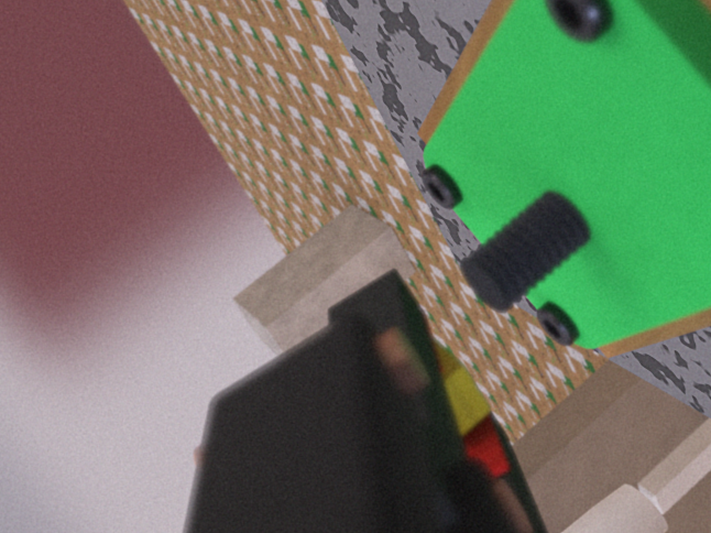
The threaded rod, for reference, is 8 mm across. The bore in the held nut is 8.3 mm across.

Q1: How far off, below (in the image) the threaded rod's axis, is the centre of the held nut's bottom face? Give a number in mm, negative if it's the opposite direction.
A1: 5

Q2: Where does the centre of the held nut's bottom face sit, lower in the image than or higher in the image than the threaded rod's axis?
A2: Lower

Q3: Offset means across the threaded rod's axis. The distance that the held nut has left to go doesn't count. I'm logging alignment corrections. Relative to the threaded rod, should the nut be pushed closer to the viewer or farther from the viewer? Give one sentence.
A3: It should be pushed closer to the viewer.

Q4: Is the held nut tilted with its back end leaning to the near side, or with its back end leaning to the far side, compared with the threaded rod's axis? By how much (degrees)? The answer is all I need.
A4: 0°

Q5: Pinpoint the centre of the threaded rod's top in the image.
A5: (482, 287)

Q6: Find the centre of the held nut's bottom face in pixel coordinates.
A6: (451, 370)

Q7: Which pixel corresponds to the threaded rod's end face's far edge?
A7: (475, 294)

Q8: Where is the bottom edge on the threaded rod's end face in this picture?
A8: (504, 313)

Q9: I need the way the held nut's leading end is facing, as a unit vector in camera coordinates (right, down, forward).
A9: [0.76, -0.62, 0.20]

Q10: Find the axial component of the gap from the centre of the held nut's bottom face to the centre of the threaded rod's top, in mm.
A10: 6 mm

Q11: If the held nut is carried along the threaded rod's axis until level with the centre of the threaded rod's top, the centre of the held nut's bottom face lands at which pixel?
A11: (487, 340)
